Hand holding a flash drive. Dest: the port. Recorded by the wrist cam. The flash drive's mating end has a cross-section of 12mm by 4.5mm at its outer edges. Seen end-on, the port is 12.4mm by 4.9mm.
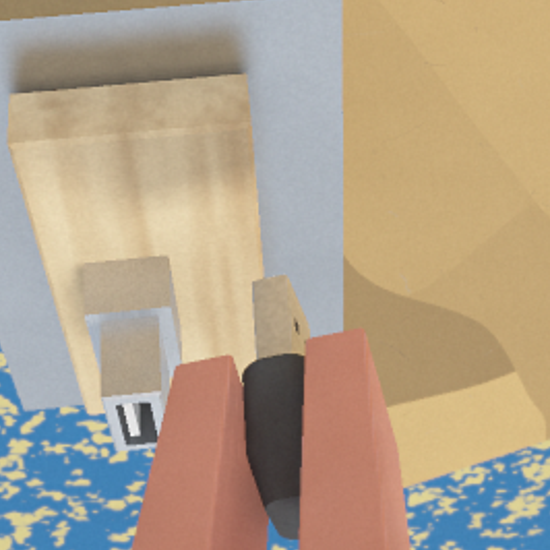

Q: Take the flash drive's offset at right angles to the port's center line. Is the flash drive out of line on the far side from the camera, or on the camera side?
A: On the camera side, 35.4 mm.
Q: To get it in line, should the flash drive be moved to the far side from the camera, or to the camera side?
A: To the far side from the camera, 35.4 mm.
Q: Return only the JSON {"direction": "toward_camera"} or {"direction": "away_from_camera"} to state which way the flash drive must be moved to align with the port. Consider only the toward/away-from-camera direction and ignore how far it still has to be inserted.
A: {"direction": "away_from_camera"}
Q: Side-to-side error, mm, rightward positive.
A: 20.0 mm
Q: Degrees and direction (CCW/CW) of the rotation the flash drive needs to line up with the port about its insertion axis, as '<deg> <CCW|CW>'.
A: 12 CW
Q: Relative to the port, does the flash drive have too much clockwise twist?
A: No.
